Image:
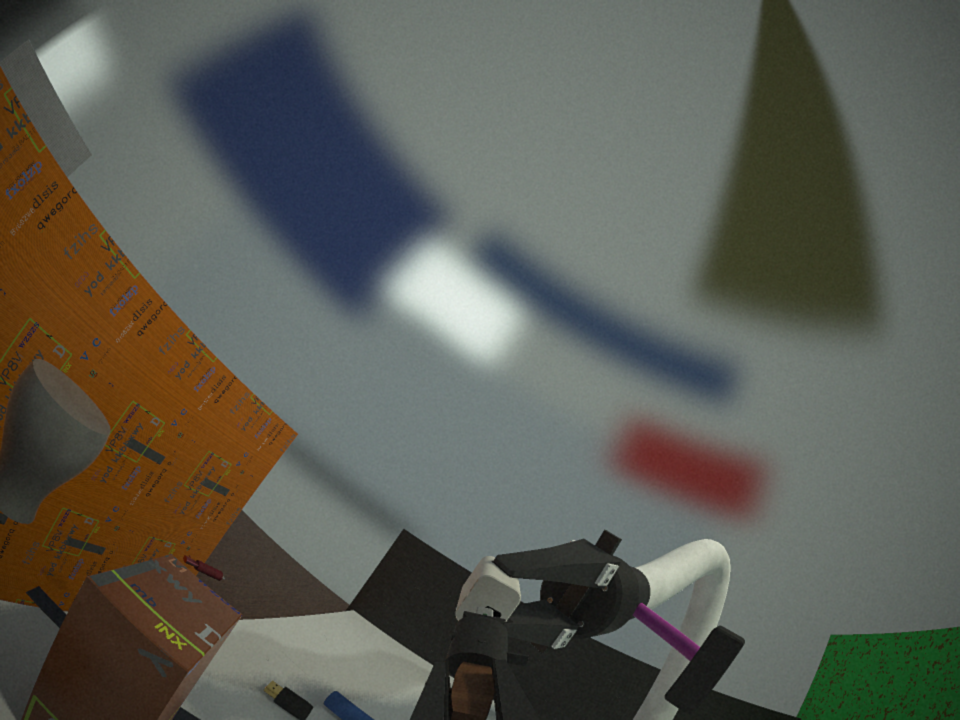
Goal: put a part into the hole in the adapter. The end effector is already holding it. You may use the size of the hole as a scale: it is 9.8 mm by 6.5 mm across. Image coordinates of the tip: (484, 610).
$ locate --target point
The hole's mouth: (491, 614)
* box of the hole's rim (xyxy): [481, 606, 501, 621]
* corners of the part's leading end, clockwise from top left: (479, 606), (491, 608), (489, 615), (477, 612)
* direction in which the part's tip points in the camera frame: [0.07, 0.15, 0.99]
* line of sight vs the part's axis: 25 degrees
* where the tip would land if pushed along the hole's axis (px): (484, 608)
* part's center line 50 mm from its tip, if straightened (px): (479, 655)
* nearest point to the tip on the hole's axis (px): (491, 616)

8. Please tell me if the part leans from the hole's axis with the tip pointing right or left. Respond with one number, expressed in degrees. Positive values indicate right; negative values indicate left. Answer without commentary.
1

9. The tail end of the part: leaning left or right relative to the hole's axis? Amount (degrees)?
left, 1 degree

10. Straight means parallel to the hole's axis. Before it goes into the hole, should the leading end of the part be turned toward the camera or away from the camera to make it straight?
away

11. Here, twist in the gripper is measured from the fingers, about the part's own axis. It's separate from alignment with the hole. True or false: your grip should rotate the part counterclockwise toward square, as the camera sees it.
True

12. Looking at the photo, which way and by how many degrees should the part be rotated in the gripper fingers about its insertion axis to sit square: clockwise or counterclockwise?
counterclockwise, 14°

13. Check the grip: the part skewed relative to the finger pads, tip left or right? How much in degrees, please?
right, 6 degrees

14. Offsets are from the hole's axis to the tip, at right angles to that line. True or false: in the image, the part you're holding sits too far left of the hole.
True

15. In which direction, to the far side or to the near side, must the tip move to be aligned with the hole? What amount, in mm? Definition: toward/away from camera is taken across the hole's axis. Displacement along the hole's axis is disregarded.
far side, 2.9 mm

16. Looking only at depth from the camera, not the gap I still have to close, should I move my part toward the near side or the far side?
Toward the far side.

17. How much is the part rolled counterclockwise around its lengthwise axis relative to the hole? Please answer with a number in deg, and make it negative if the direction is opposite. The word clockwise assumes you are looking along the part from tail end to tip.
20

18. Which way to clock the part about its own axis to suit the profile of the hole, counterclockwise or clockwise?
clockwise
